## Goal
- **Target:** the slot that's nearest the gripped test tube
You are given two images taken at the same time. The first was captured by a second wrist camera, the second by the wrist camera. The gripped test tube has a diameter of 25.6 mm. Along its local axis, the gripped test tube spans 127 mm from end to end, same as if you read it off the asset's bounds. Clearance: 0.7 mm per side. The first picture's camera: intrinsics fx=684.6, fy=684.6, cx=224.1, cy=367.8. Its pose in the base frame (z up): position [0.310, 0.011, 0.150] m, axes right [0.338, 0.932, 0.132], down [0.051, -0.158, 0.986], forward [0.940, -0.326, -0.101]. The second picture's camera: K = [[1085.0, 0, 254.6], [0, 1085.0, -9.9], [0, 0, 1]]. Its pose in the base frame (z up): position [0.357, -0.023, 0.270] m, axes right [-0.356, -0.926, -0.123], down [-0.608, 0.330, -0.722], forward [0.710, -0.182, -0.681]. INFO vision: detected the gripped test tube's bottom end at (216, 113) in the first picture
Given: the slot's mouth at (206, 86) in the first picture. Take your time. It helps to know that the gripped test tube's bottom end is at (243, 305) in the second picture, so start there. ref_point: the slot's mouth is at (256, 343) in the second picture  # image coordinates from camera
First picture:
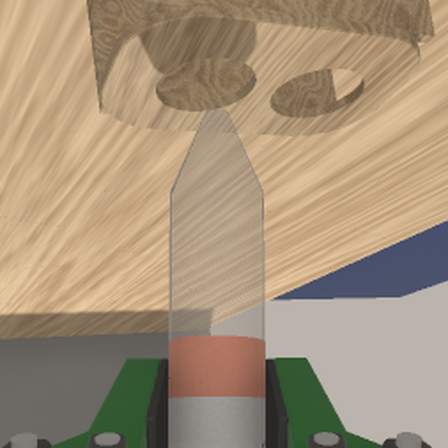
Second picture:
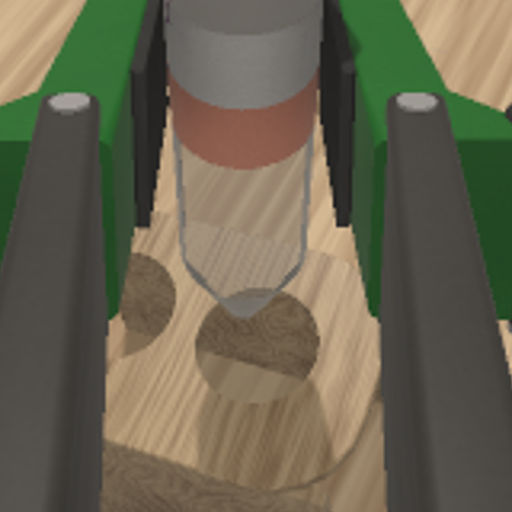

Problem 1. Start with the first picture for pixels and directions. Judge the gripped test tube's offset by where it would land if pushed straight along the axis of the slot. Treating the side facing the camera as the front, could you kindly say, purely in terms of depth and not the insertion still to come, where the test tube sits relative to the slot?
Behind it

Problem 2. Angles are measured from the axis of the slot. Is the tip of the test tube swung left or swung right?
It's swung right.

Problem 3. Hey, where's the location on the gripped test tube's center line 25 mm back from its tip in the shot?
(216, 202)

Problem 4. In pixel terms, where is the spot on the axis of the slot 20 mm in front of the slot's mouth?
(215, 158)

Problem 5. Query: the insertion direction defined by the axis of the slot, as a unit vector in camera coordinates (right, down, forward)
[-0.13, -0.99, 0.10]

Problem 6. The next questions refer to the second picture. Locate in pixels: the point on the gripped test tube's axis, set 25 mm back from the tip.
(243, 238)

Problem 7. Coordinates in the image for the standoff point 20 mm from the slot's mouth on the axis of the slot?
(244, 293)

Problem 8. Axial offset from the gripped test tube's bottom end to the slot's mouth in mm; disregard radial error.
4.6 mm

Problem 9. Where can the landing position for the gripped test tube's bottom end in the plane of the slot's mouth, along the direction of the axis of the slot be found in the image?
(246, 316)

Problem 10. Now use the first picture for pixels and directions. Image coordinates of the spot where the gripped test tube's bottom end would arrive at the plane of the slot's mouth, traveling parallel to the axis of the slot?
(214, 97)
